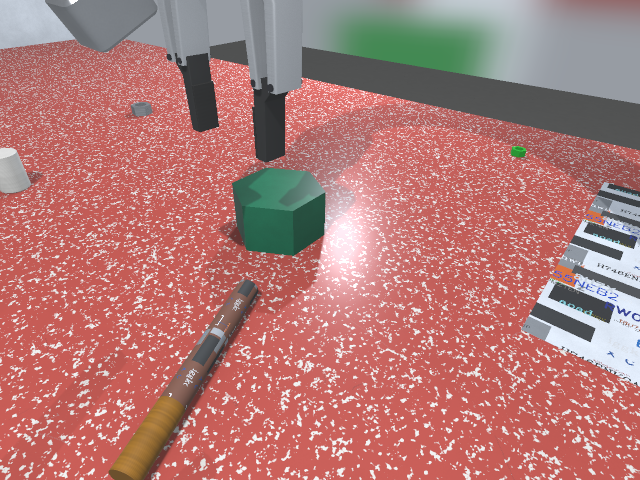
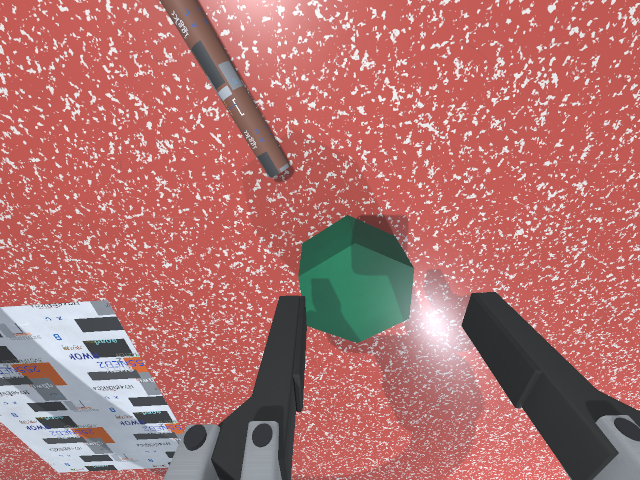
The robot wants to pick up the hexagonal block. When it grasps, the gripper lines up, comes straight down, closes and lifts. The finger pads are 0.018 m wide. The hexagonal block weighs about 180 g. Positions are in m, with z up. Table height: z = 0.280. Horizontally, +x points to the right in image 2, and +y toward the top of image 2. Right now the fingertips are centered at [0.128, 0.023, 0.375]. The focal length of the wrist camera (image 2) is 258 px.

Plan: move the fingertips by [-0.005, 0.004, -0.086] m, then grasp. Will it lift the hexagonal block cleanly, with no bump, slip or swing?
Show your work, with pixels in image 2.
Open fingertips: [304, 223] and [398, 221]
Their height above the table: 0.009 m
Way in: clear.
The fingers overlap it by 0.035 m from their tips.
They meet a corner or a slope.
That's too steep for friction to hold.
Answer: No

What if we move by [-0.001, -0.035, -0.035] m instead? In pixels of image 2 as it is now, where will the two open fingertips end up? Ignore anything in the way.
[308, 315] and [419, 313]

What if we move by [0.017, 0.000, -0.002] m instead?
[345, 308] and [502, 305]

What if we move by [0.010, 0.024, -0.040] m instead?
[327, 221] and [457, 219]

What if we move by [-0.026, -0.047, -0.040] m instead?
[269, 324] and [374, 322]
